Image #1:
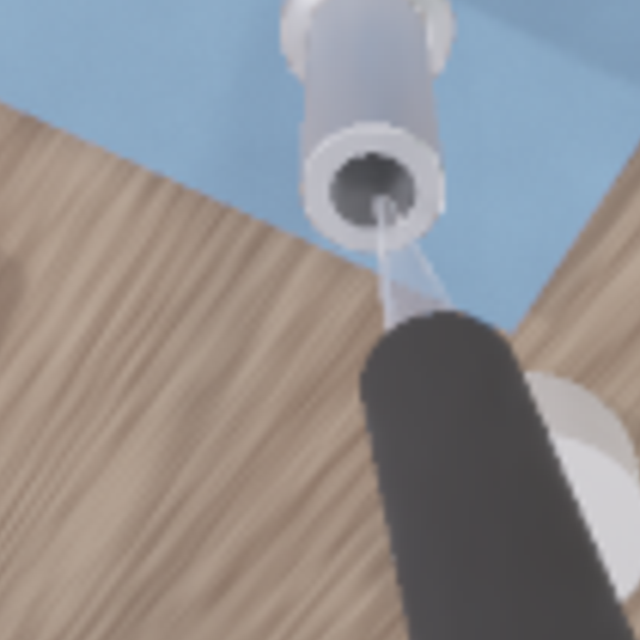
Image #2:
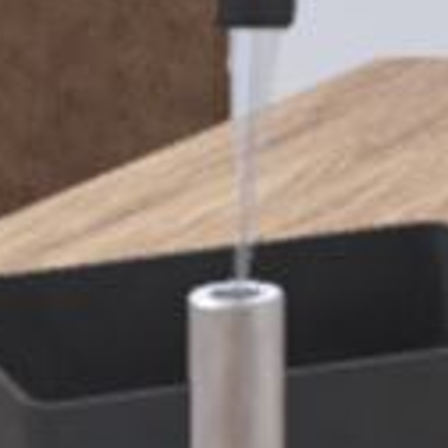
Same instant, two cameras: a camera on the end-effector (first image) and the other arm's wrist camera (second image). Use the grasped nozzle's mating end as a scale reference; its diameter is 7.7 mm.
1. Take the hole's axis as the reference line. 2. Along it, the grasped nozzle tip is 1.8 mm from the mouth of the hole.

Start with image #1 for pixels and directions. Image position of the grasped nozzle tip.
x=383, y=200
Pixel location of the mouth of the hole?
x=372, y=191
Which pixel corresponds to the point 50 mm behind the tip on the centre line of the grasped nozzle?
x=464, y=462
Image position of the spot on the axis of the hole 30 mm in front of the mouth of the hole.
x=379, y=364
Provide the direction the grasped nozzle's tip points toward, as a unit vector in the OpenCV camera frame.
[0.00, -0.26, 0.97]
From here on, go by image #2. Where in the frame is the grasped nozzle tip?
x=241, y=281
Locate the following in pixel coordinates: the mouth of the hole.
x=235, y=293
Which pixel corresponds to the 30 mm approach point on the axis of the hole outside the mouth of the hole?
x=233, y=98
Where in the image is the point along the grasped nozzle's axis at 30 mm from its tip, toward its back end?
x=251, y=83
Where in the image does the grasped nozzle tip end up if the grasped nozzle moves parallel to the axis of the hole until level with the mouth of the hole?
x=241, y=292
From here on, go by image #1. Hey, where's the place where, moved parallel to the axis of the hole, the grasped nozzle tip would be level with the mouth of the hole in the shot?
x=382, y=192
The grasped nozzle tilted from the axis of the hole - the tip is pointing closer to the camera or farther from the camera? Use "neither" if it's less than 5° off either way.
Farther
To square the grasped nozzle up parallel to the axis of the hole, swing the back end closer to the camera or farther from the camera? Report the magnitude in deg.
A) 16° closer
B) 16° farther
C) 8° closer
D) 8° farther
D
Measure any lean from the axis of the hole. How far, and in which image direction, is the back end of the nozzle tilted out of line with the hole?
5° to the right
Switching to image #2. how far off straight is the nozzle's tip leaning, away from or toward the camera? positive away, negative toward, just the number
-8°
